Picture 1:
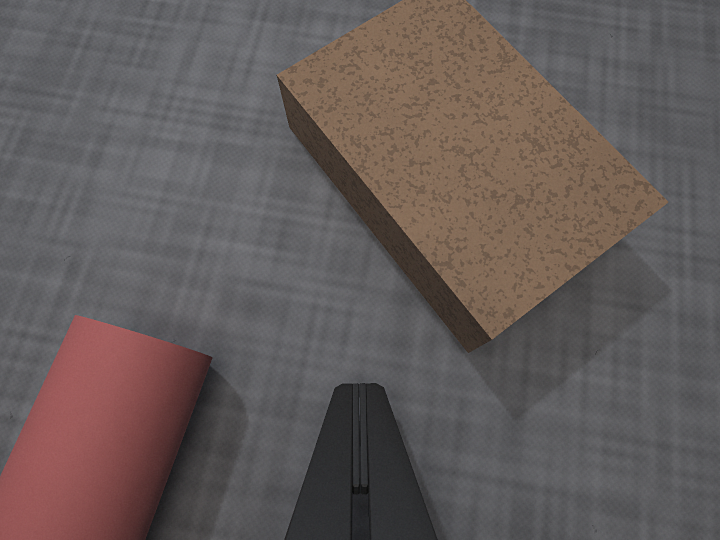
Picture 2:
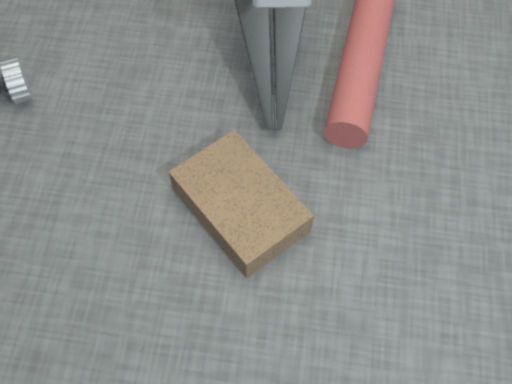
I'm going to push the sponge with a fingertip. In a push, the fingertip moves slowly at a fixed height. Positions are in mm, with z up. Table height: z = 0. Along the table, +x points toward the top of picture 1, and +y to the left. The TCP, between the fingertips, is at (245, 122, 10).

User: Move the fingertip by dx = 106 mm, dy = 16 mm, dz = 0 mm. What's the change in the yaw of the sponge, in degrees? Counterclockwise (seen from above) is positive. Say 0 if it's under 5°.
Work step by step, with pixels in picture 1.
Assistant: The push goes from (359, 387) to (314, 75).
In picture 1, it goes mostly up.
The center of mass is at (454, 160). Projected to the push's height, it's at (452, 165).
The push's line passes left of the center of mass.
Pushing up, left of the center of mass, turns it clockwise.
Answer: -16
